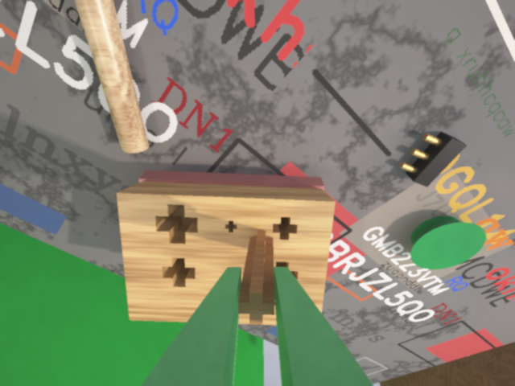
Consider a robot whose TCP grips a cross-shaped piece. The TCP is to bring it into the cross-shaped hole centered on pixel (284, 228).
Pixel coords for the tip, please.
(261, 241)
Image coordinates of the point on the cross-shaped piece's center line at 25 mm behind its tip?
(260, 260)
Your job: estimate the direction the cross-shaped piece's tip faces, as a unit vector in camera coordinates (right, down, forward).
[0.05, -0.25, 0.97]
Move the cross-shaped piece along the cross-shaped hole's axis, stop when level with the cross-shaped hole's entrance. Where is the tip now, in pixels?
(261, 240)
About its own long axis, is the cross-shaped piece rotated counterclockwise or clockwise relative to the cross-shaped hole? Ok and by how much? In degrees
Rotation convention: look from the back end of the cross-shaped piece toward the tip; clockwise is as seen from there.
2.3° counterclockwise
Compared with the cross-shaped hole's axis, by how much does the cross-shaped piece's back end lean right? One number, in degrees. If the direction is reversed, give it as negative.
-2.9
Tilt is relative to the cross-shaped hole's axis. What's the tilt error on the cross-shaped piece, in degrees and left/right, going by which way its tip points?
2.9° right
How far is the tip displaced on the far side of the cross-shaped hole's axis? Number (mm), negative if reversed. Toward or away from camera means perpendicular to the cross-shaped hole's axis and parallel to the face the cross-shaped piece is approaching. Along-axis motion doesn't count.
6.2
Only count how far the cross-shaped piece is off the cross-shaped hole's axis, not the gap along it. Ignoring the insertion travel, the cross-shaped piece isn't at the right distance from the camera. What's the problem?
It's too far from the camera.
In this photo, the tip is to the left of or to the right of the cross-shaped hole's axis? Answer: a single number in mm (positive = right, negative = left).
-16.2
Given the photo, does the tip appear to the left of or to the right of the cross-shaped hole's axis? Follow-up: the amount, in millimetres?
16.2 mm left
